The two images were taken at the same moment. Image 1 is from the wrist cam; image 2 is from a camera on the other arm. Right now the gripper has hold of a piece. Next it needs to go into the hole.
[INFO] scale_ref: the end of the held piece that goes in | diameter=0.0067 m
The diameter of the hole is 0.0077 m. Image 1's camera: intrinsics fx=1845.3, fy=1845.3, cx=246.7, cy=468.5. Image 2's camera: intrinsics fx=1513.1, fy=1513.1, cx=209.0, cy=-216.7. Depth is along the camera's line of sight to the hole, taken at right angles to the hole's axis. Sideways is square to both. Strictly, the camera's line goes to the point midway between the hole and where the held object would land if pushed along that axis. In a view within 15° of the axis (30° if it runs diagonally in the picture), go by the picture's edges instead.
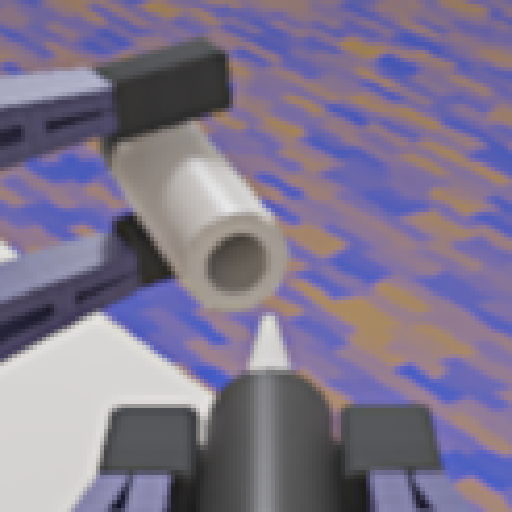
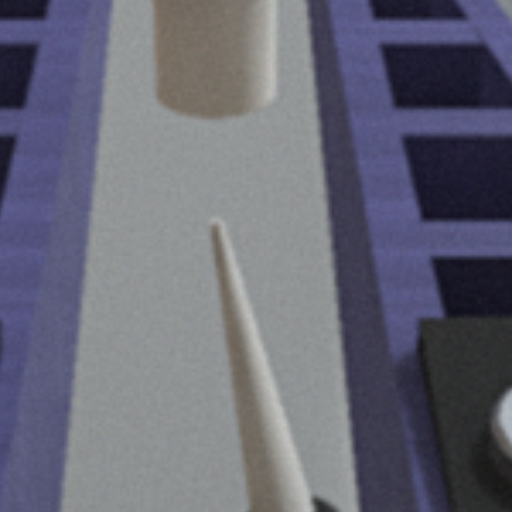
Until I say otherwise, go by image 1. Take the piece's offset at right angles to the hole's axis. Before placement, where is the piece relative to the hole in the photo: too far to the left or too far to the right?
It's too far to the left.

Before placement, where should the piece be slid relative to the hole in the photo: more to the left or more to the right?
It should be slid more to the right.

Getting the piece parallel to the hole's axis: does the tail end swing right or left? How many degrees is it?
right, 10.1°

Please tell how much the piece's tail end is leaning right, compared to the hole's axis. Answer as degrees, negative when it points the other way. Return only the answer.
-10.1

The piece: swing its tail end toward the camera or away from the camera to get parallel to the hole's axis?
away

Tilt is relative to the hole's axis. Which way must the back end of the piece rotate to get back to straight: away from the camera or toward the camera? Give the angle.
Away from the camera, 18.6°
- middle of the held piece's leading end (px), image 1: (269, 322)
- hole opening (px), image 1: (237, 264)
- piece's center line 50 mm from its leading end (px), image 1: (270, 504)
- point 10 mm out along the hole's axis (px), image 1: (265, 301)
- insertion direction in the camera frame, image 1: [-0.31, -0.51, 0.80]
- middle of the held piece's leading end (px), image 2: (215, 221)
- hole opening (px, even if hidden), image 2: (215, 95)
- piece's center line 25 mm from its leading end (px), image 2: (268, 455)
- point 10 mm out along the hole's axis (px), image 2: (217, 181)
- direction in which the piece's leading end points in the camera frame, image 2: [-0.23, -0.97, 0.09]
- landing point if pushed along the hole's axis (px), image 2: (213, 98)
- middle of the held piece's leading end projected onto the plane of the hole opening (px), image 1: (229, 267)
